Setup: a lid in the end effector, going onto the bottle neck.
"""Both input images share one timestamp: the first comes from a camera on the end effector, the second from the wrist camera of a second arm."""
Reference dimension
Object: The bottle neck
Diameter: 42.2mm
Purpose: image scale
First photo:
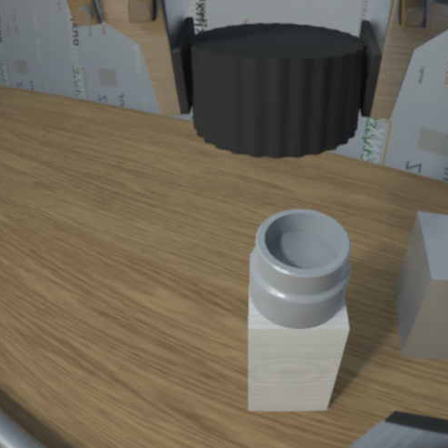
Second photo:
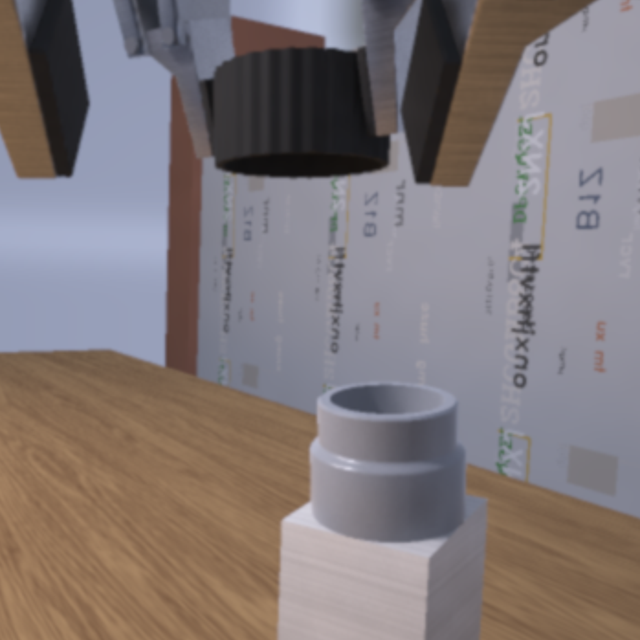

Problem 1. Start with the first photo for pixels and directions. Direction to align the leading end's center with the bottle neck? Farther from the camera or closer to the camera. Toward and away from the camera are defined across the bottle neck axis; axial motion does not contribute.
farther
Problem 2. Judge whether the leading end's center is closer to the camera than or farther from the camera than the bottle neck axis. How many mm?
closer, 21.6 mm
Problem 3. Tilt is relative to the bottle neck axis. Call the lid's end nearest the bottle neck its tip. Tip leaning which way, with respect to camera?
Toward the camera.
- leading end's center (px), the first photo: (275, 120)
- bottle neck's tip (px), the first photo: (303, 239)
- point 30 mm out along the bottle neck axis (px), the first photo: (311, 185)
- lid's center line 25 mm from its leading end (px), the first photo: (277, 38)
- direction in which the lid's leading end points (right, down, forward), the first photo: [-0.02, 0.83, 0.56]
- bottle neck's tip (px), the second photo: (386, 398)
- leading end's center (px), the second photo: (301, 166)
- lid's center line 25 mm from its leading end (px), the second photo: (301, 74)
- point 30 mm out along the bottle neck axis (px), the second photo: (386, 300)
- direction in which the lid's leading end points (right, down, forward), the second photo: [0.00, 1.00, 0.07]
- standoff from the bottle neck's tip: 69.4 mm
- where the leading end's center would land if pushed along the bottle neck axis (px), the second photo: (306, 407)
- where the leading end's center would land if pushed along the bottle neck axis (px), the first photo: (266, 273)
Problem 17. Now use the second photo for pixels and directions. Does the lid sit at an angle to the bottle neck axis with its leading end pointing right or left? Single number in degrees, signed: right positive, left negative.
-1
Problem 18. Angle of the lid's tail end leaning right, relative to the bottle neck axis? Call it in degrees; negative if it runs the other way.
1
